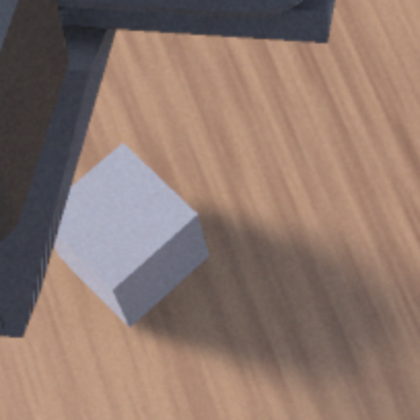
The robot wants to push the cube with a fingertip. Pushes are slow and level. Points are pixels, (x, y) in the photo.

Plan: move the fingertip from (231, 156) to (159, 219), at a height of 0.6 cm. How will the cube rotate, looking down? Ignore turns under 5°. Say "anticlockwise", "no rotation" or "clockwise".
no rotation
